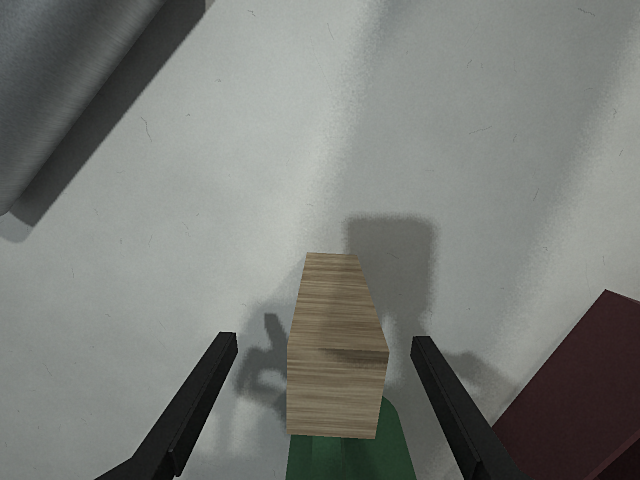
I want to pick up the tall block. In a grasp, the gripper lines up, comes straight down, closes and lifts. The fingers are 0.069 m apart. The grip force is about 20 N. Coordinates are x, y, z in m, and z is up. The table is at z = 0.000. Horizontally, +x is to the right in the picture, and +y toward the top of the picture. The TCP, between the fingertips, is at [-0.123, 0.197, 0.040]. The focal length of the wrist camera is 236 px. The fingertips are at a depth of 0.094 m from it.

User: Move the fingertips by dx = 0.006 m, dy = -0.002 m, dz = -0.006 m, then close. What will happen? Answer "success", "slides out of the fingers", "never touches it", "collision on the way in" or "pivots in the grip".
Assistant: success

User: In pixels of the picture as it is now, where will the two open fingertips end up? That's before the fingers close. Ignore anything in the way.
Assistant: [257, 335] and [420, 338]

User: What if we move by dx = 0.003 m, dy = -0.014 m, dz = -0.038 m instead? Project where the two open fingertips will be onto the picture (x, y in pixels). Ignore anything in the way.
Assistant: [268, 314] and [389, 317]

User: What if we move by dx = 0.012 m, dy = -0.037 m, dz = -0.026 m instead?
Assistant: [282, 363] and [408, 366]
